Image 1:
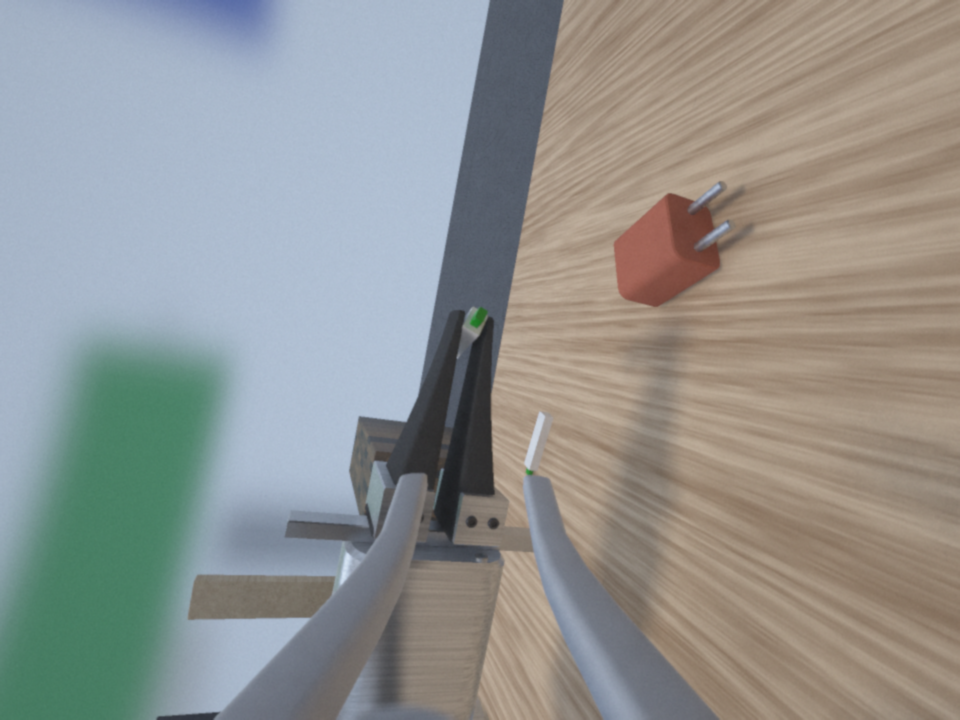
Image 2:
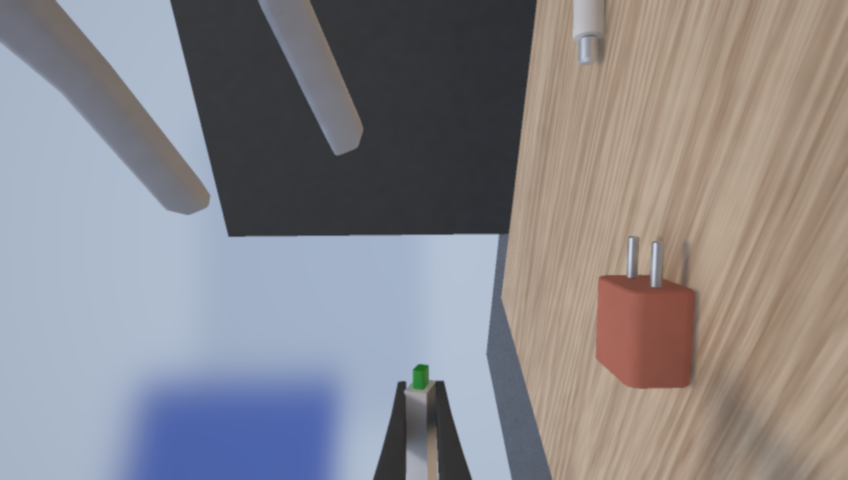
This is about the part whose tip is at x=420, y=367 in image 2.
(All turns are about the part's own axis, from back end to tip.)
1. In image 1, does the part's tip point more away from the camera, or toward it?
Toward

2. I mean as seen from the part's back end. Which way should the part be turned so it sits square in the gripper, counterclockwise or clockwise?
Clockwise

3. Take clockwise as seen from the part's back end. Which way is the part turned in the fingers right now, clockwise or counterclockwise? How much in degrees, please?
Counterclockwise, 21 deg

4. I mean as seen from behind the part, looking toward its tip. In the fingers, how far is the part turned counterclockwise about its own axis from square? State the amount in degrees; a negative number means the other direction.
21
